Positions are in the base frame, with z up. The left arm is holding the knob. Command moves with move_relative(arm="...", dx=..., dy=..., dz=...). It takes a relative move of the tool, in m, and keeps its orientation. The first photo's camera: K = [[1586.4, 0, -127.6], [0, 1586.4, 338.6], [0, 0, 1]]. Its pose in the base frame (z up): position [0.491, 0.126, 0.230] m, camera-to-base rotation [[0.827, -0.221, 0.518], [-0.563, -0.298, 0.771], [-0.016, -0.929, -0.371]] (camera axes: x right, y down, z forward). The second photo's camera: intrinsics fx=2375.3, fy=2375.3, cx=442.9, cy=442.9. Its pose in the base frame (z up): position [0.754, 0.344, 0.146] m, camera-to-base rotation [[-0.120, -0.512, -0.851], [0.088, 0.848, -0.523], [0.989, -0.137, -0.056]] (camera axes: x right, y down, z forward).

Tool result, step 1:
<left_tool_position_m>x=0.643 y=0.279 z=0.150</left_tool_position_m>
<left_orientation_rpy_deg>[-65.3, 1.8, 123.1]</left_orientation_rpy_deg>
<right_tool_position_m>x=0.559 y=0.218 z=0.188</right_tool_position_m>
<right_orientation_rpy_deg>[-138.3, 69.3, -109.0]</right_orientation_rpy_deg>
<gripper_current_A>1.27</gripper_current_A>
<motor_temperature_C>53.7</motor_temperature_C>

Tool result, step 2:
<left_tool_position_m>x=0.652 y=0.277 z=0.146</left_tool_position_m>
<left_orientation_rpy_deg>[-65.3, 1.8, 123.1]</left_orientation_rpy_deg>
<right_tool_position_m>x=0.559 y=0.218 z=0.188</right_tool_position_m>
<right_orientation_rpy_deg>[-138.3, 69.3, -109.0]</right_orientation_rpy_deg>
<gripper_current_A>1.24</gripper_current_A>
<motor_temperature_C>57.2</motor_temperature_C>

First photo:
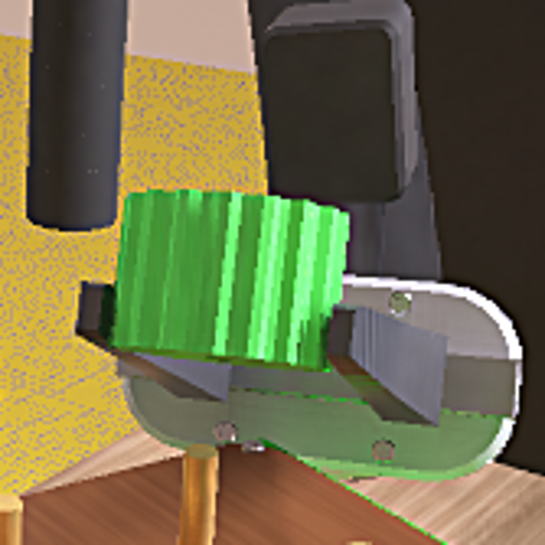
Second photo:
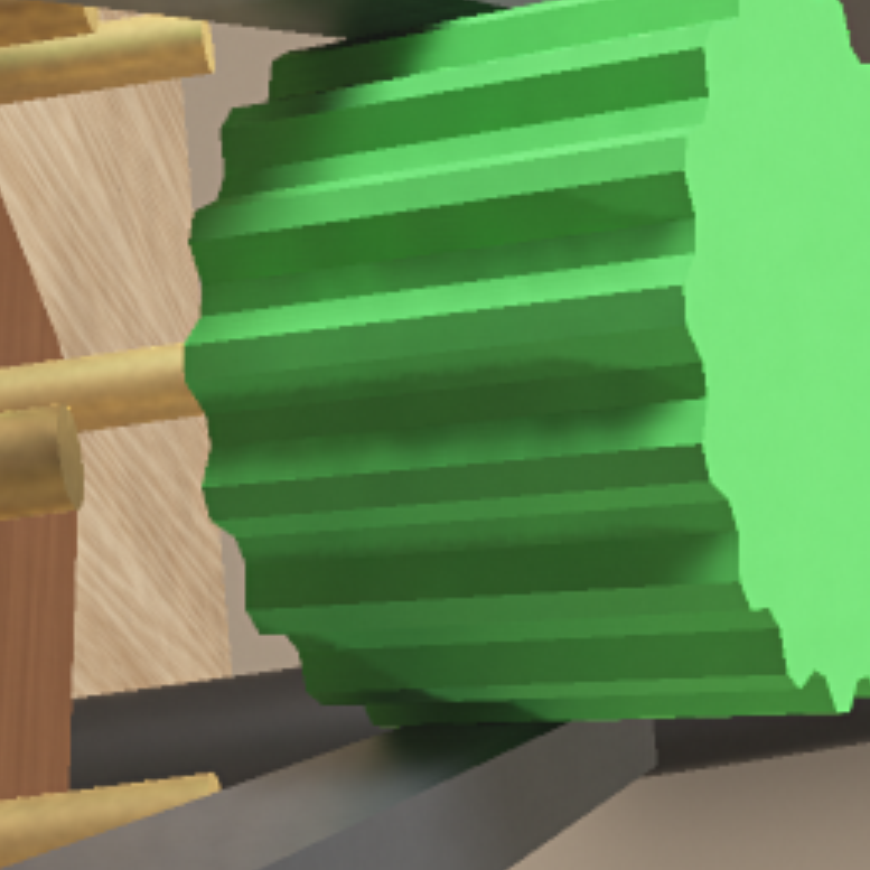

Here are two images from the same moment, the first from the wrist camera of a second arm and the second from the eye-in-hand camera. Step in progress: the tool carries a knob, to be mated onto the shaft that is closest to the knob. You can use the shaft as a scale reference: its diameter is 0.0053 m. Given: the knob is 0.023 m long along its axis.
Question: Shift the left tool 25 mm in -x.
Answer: move_relative(arm="left", dx=-0.025, dy=0.000, dz=0.000)
